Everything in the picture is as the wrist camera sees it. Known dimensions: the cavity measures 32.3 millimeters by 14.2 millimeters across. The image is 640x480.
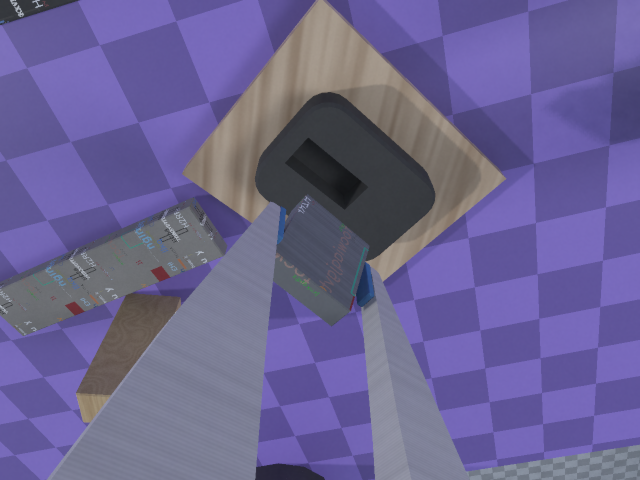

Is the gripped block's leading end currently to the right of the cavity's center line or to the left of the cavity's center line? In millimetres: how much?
0.6 mm right

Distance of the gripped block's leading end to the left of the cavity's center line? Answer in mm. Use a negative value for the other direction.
-0.6

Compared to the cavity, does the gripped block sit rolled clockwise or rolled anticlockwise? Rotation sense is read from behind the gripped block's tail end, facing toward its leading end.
anticlockwise

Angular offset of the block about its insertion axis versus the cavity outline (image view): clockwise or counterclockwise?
counterclockwise

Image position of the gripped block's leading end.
[331, 227]

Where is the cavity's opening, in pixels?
[327, 175]

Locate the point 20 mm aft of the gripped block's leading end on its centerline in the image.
[316, 261]

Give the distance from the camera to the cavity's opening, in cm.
19.5 cm

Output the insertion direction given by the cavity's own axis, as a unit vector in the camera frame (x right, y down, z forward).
[0.00, -0.55, 0.84]

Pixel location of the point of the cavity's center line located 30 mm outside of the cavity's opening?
[328, 213]

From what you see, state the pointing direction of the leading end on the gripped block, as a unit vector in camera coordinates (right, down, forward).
[0.24, -0.52, 0.82]

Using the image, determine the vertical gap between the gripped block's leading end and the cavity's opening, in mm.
41.1

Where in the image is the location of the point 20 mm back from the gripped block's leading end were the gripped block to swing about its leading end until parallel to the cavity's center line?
[332, 263]

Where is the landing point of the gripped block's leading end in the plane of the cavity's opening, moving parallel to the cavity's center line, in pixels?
[328, 173]
